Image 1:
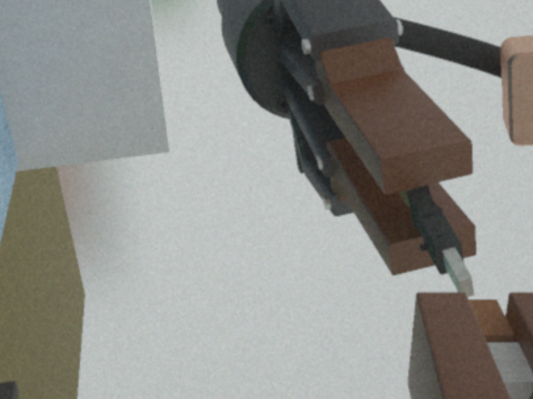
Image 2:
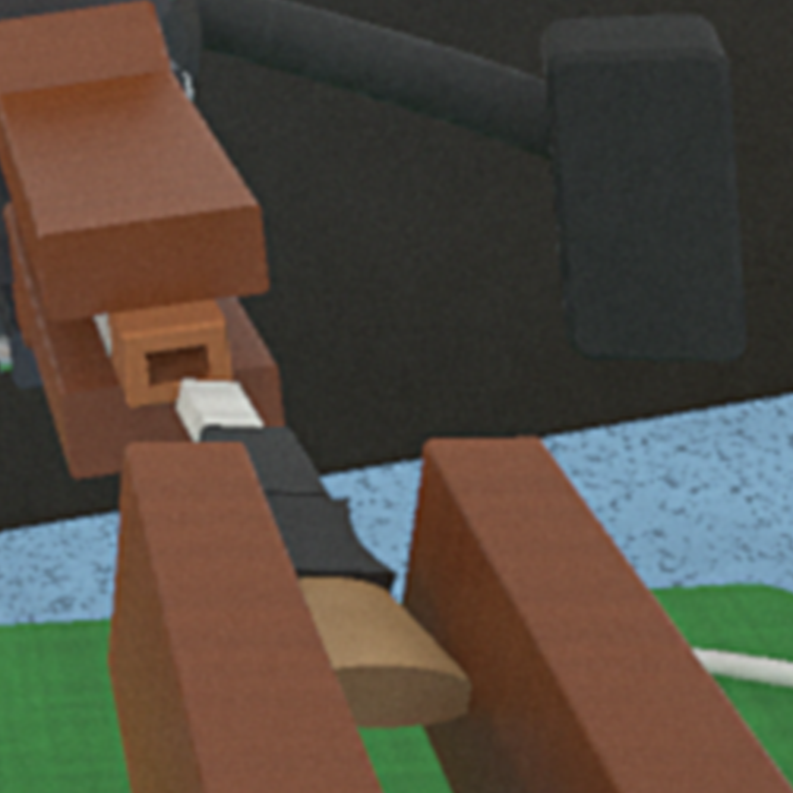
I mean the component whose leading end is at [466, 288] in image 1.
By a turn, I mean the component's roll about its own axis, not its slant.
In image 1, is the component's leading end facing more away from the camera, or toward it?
toward
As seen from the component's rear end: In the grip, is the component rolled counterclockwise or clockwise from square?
clockwise
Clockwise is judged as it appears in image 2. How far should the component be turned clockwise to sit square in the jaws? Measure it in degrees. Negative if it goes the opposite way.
-7
